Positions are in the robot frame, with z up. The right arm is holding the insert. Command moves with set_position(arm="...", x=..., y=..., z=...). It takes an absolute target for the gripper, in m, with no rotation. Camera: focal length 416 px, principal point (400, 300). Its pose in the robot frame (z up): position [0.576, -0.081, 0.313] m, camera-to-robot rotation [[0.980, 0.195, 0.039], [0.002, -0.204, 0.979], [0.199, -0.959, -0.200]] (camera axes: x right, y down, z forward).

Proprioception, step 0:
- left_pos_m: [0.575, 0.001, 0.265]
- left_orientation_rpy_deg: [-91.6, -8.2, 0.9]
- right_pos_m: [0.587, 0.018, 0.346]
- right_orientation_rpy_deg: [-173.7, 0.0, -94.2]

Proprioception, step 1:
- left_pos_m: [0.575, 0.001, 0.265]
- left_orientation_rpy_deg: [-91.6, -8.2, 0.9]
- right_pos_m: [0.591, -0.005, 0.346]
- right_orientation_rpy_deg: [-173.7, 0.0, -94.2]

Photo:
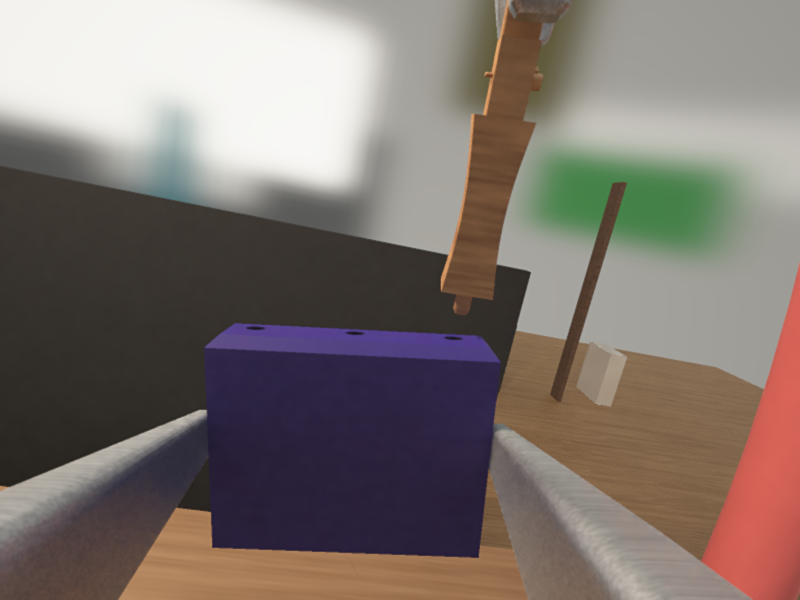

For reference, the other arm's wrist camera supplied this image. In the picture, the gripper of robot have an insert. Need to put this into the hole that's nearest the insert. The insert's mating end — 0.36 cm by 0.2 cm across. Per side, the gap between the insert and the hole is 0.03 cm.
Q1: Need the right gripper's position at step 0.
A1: [0.587, 0.018, 0.346]
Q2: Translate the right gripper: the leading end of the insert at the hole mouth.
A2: set_position(arm="right", x=0.590, y=-0.011, z=0.342)
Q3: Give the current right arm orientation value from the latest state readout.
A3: [-173.7, 0.0, -94.2]
